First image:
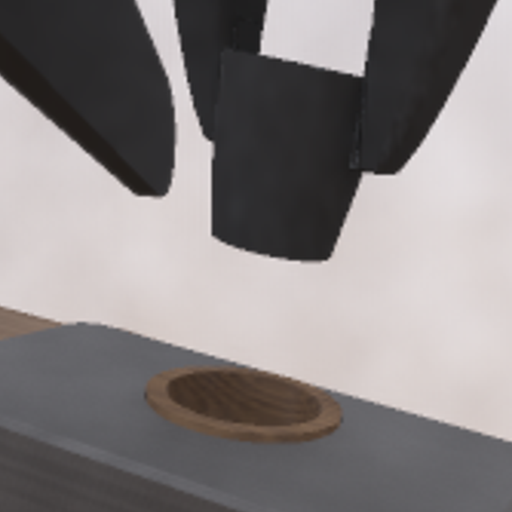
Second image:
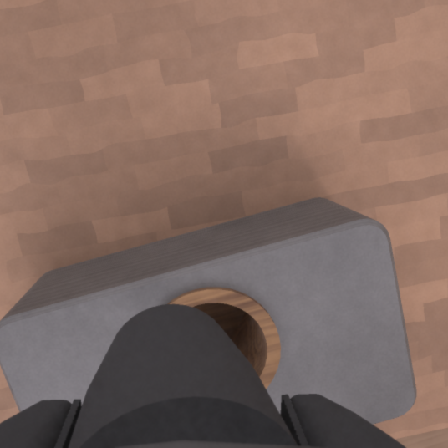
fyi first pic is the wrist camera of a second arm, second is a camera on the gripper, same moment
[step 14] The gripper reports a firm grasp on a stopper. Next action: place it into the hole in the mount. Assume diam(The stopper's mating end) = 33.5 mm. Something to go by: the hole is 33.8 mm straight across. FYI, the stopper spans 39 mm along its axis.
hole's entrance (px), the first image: (245, 396)
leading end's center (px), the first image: (271, 244)
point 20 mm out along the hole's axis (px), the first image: (258, 306)
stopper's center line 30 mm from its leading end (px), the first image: (298, 108)
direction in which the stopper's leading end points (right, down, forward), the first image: [-0.20, 0.92, 0.33]
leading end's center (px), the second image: (170, 361)
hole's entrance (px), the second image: (212, 354)
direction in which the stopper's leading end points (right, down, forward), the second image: [-0.13, -0.20, 0.97]
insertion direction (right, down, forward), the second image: [-0.07, -0.21, 0.98]
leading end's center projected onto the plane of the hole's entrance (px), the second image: (171, 306)
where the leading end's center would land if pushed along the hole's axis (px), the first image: (253, 370)
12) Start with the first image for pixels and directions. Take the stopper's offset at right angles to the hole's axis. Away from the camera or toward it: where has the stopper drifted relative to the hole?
Away from it
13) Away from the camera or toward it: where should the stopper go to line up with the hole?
Toward it
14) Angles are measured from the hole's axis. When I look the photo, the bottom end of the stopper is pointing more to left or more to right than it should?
left
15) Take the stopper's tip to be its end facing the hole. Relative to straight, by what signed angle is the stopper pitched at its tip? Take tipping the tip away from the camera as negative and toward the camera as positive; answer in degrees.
-2°
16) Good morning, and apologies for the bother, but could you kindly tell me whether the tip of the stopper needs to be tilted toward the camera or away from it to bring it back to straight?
Toward
